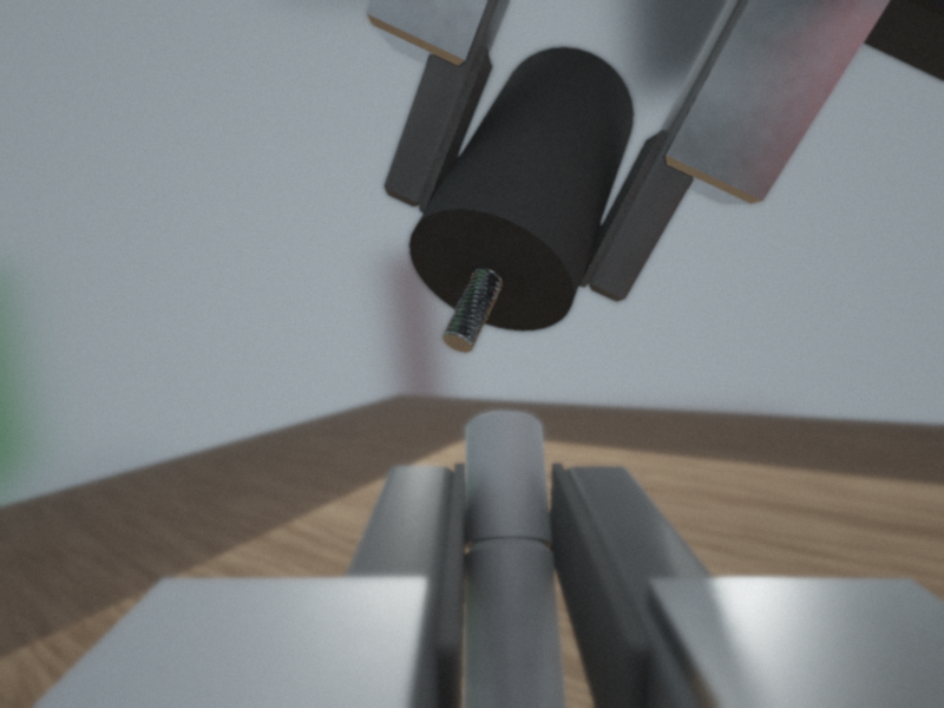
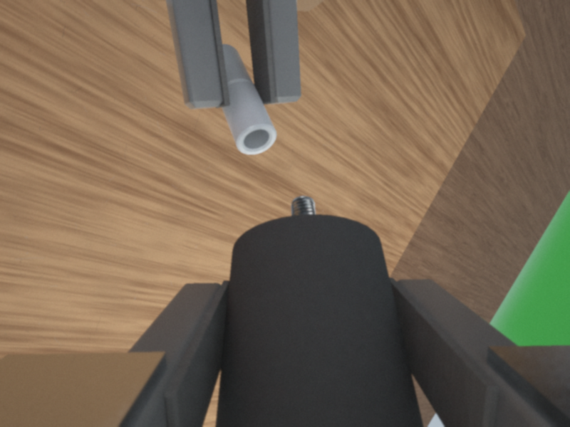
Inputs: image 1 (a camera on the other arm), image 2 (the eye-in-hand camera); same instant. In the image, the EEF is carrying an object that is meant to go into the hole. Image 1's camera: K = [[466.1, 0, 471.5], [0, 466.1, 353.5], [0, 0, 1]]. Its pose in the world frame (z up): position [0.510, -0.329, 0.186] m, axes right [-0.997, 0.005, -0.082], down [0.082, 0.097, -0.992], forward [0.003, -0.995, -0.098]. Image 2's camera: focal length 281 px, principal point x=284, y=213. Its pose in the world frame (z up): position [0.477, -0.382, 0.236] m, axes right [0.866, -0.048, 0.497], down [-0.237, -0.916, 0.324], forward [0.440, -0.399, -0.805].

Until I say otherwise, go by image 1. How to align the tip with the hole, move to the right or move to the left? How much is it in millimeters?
Right, 7.0 mm
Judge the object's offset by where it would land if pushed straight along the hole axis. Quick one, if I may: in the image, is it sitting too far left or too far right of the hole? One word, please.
left
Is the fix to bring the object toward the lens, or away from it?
Toward the lens, 4.6 mm.
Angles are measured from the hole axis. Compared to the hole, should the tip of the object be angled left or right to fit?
Right.
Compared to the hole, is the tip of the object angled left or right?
Left.
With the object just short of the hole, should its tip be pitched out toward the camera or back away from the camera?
Out toward the camera
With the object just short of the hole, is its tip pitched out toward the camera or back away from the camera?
Back away from the camera
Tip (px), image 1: x=456, y=343
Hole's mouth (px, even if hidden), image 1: x=503, y=426
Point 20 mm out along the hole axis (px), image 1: x=499, y=313
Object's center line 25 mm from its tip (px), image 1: x=506, y=239
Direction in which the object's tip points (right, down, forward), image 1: [-0.37, 0.82, -0.44]
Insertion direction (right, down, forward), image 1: [0.00, 0.84, -0.55]
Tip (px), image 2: x=302, y=202
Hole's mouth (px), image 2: x=257, y=141
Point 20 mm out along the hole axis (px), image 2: x=285, y=207
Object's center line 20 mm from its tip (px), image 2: x=307, y=278
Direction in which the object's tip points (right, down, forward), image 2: [-0.01, -0.82, 0.58]
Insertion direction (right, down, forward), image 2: [-0.36, -0.84, 0.40]
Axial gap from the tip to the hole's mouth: 17.3 mm
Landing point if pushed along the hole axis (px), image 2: x=278, y=150
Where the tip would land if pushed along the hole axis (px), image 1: x=454, y=439
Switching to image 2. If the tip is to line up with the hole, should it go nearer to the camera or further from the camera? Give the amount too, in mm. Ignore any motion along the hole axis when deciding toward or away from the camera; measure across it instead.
Nearer, 7.4 mm
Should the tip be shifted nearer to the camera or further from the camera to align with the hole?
Nearer
